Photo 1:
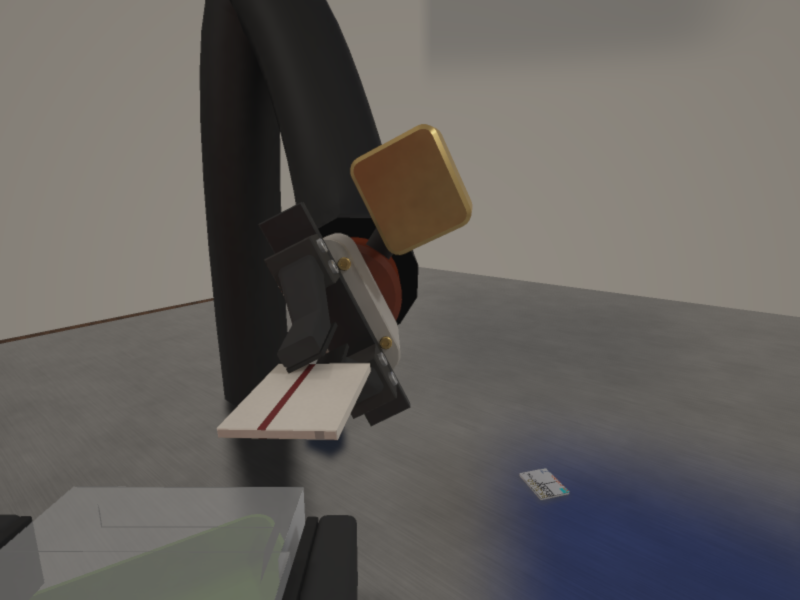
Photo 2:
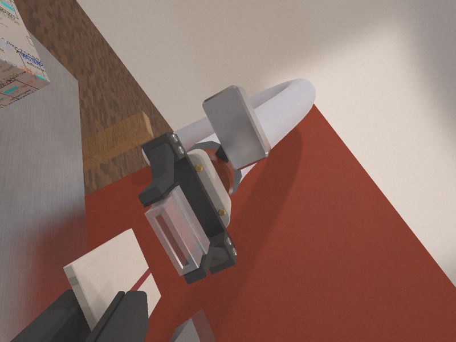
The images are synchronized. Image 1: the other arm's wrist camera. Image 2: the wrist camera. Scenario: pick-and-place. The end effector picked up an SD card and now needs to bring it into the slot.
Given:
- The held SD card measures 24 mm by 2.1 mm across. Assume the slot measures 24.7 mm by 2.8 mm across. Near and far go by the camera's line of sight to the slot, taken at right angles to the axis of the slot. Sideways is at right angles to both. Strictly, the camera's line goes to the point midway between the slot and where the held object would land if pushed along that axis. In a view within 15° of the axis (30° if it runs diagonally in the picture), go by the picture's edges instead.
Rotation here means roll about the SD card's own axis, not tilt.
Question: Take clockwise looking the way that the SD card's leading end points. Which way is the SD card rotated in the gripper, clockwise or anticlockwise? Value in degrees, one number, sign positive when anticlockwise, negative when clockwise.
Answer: +23
